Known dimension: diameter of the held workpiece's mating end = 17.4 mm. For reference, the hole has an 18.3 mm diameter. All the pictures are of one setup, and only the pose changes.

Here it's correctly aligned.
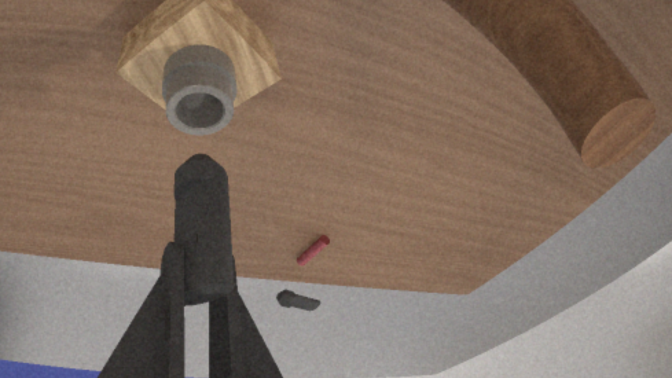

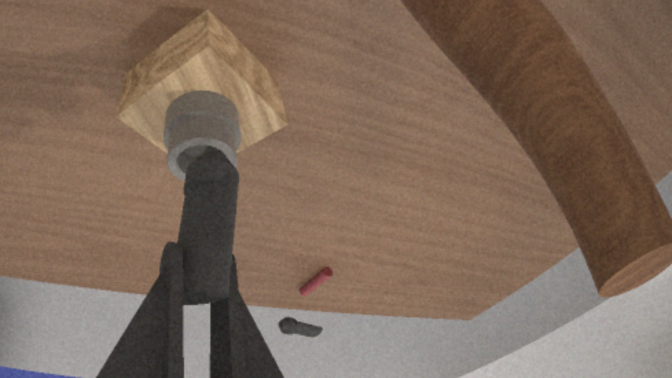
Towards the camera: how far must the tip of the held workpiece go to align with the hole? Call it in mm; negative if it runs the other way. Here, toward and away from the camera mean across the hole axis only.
-10.8

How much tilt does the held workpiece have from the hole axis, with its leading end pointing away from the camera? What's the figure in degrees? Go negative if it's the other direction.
-6
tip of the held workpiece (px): (214,158)
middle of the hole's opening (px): (202,163)
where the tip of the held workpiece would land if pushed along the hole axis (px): (214,142)

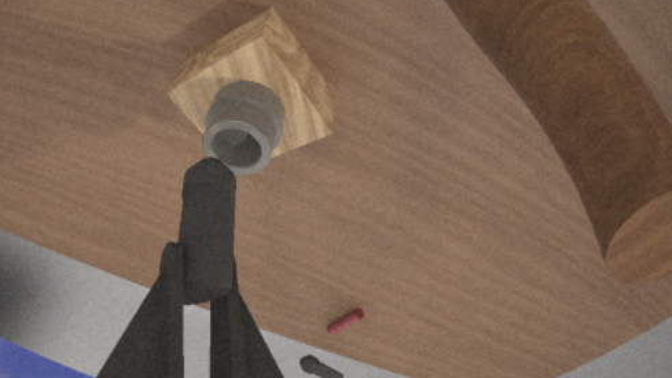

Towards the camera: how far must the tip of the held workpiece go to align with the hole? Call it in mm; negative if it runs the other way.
-0.4

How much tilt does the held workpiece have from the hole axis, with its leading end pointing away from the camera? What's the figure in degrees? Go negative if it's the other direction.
-1
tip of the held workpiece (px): (211,165)
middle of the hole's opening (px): (235,149)
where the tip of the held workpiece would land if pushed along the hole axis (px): (219,143)

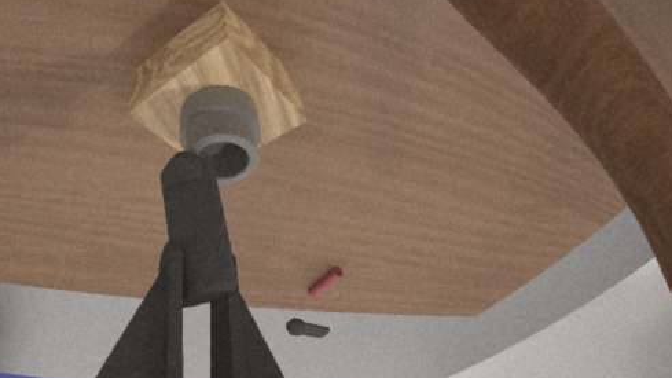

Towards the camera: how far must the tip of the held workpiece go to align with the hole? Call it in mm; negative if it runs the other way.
-4.2

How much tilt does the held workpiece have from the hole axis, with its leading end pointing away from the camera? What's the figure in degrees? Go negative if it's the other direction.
-4
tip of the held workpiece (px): (183,158)
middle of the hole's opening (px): (222,161)
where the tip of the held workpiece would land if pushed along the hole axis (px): (183,154)

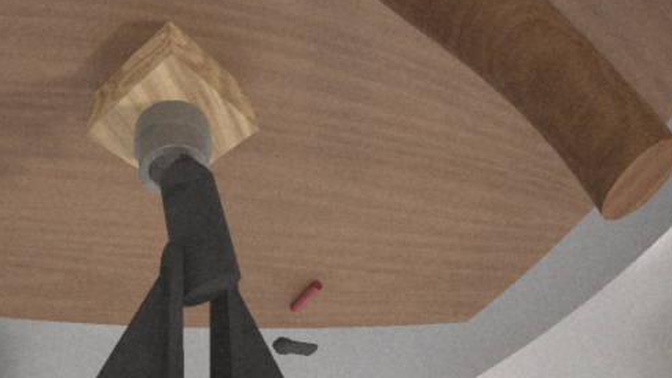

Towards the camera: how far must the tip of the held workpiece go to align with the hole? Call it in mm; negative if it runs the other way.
-6.0

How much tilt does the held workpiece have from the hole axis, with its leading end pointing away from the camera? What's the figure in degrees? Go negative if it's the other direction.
-2
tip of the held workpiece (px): (182,165)
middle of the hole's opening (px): (174,172)
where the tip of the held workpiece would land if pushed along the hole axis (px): (181,159)
